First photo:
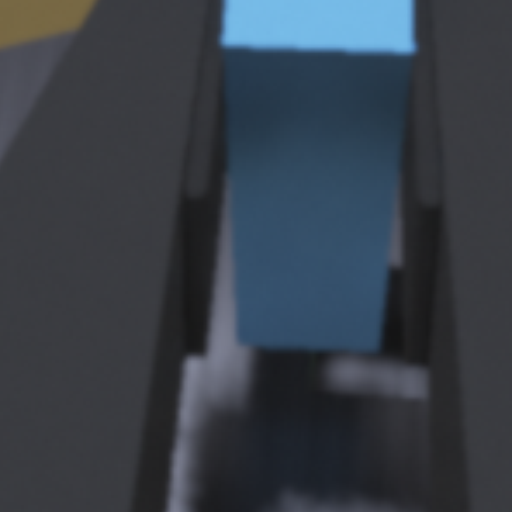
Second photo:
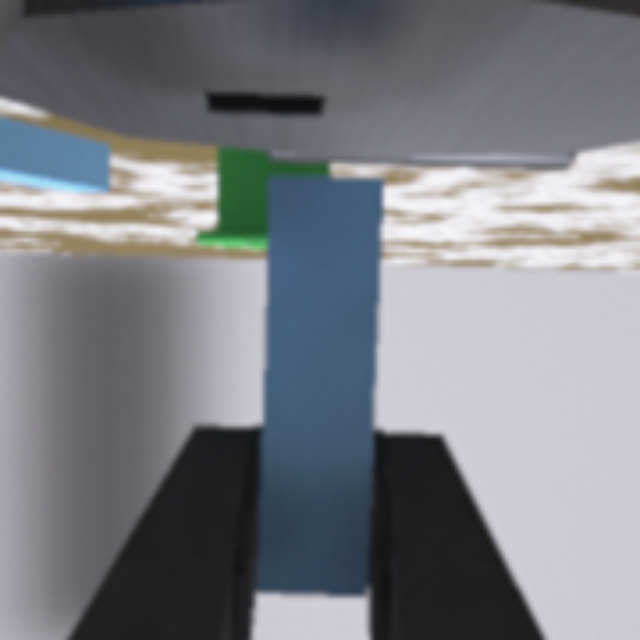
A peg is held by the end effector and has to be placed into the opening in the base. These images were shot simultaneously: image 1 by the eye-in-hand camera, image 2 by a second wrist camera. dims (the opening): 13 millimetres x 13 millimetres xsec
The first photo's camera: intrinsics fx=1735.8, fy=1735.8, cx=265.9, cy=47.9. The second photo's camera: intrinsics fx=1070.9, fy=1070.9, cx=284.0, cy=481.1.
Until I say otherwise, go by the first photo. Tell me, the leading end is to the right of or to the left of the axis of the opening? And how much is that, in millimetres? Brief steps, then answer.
Leading end at (309, 284), opening at (386, 329)
Gap along the axis ≈ 8.3 mm
Pushed straight in, it lands at (307, 326)
Its miss has a component of 78.8 px to the left
Scale that way ≈ 10.74 px/mm
Offset = 78.8 / 10.74 = 7.3 mm
Answer: 7.3 mm left

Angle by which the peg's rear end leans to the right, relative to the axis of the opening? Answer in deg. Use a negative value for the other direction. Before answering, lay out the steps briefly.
Leading end at (309, 284)
30 mm back along its center line: (315, 103)
If it were straight, that would be at (316, 99)
The difference has a component of 0.1 px to the left
At about 13.29 px/mm, that's 0.1 / 13.29 = 0.0 mm
Its rear end leans asin(0.0 / 30) = 0° that way
Answer: 0
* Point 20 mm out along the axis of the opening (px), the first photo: (399, 223)
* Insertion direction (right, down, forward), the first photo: [0.00, 0.58, 0.82]
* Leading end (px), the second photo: (326, 183)
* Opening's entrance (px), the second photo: (264, 105)
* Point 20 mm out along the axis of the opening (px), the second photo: (259, 286)
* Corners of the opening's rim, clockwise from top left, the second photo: (202, 91), (324, 96), (319, 117), (209, 113)
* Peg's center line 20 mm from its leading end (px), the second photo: (320, 361)
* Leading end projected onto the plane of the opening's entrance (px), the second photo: (329, 107)

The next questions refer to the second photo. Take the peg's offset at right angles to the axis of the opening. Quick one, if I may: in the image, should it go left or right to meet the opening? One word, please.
left
